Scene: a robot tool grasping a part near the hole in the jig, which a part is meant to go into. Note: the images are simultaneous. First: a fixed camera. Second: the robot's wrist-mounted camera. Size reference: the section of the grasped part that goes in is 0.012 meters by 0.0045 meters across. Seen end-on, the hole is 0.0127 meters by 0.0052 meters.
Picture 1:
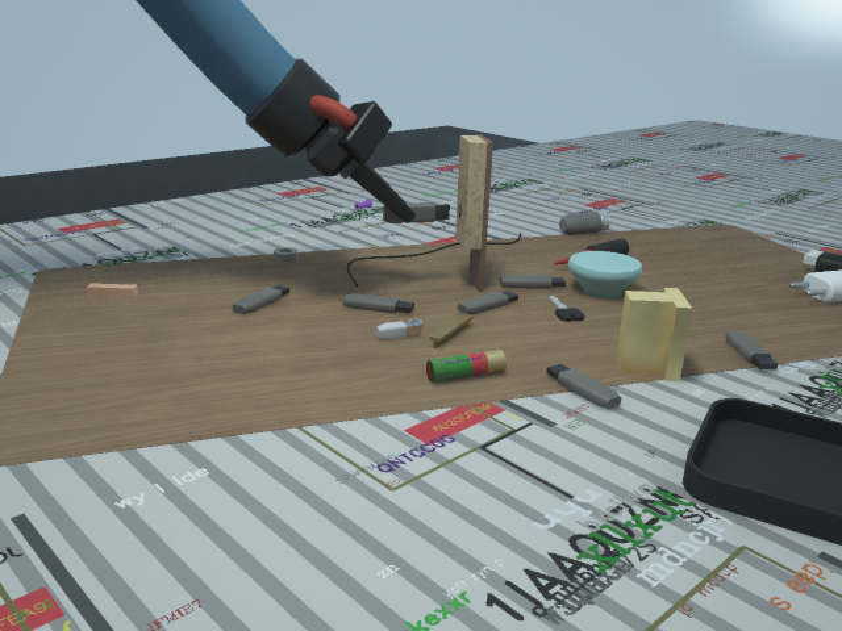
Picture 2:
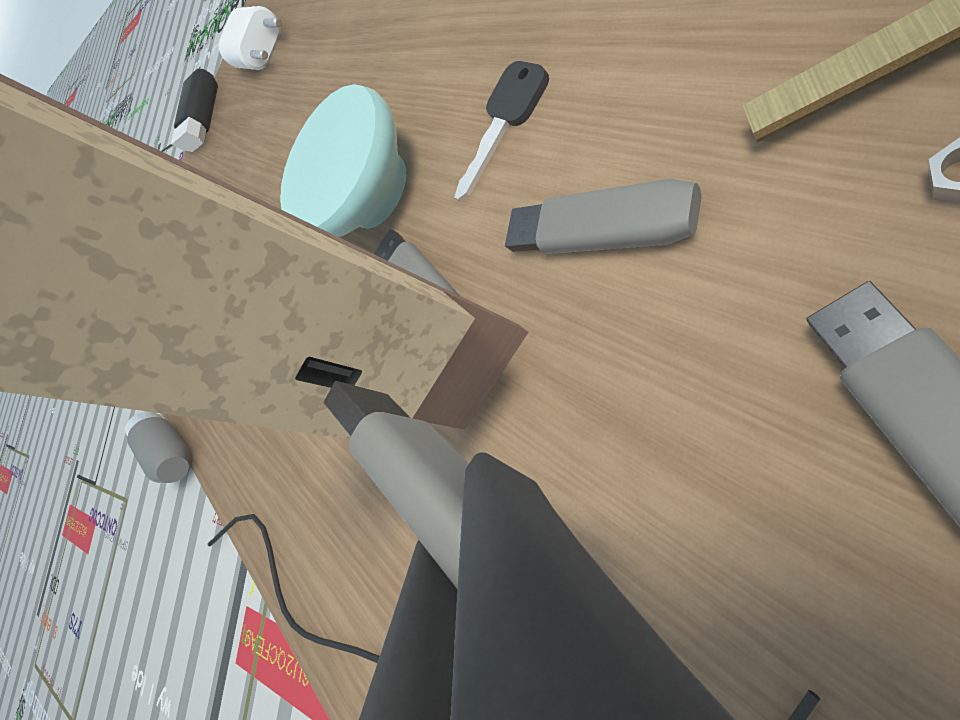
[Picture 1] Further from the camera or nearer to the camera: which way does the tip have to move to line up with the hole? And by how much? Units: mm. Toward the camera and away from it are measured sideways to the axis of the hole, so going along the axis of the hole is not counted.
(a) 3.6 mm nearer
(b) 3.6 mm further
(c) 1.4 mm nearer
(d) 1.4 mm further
d

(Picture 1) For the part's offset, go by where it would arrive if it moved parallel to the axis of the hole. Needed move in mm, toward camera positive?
-1.4 mm

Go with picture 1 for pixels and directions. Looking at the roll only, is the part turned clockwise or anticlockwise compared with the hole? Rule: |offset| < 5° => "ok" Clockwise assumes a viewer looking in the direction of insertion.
ok

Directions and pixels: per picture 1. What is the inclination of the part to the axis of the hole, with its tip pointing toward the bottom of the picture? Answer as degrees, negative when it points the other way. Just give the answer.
-1

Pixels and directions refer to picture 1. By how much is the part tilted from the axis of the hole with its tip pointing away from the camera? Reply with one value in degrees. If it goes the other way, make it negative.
3

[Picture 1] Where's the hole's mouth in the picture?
(460, 211)

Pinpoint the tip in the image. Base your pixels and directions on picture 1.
(448, 211)

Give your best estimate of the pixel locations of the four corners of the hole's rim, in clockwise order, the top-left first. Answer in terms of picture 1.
(459, 202), (461, 204), (460, 219), (459, 217)

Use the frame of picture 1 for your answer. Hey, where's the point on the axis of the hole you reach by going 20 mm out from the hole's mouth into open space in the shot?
(436, 211)

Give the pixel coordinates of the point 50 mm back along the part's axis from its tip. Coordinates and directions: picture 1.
(387, 213)

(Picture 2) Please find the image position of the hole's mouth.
(330, 374)

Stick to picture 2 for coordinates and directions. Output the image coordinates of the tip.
(356, 397)

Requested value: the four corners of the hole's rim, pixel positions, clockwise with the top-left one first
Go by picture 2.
(307, 355), (363, 370), (350, 392), (293, 379)

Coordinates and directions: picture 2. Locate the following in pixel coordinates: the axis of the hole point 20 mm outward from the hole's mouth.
(378, 440)

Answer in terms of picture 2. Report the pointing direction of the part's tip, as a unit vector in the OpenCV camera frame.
[-0.61, -0.47, 0.64]

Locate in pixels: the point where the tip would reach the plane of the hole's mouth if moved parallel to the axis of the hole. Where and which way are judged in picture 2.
(334, 368)

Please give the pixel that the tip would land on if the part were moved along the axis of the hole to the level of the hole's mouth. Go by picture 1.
(460, 211)

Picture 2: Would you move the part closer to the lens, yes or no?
No

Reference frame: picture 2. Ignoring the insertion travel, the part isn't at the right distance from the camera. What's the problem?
It's too close to the camera.
